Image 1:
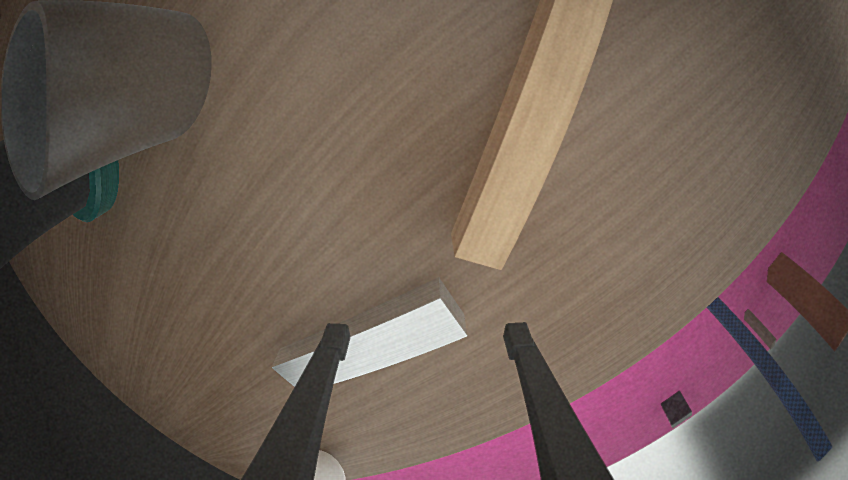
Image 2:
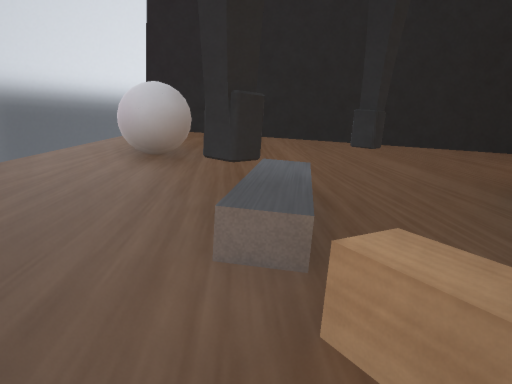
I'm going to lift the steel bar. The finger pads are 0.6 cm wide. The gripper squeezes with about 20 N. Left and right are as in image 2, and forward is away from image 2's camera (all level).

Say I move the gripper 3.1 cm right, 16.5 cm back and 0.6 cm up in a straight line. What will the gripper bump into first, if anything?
Nothing
